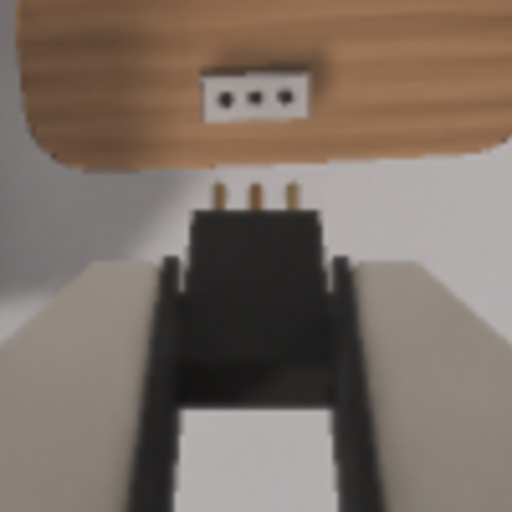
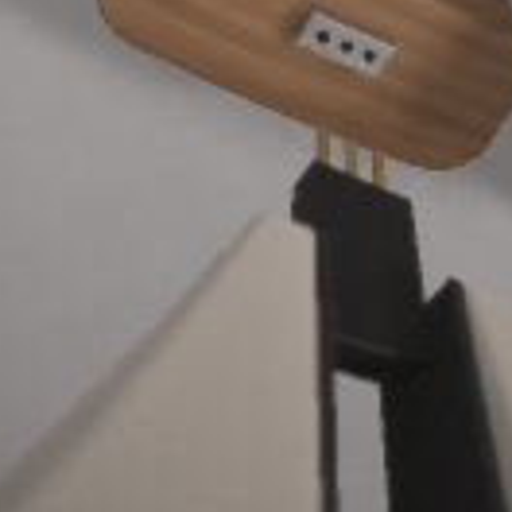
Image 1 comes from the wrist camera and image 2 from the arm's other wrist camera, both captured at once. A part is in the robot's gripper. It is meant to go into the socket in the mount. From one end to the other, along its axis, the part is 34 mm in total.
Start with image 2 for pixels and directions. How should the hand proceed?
Roll the part 3° counterclockwise, as seen from its rear end. Then push it straight in.
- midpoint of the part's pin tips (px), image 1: [255, 188]
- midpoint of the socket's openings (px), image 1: [255, 99]
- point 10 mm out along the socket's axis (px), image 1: [255, 133]
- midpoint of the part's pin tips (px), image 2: [350, 144]
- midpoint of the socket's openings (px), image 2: [346, 47]
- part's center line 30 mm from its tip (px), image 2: [358, 333]
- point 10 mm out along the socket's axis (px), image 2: [347, 85]
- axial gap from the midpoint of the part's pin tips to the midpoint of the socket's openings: 23.5 mm
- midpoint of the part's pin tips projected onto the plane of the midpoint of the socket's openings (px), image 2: [346, 47]
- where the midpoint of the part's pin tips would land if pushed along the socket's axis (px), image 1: [255, 99]
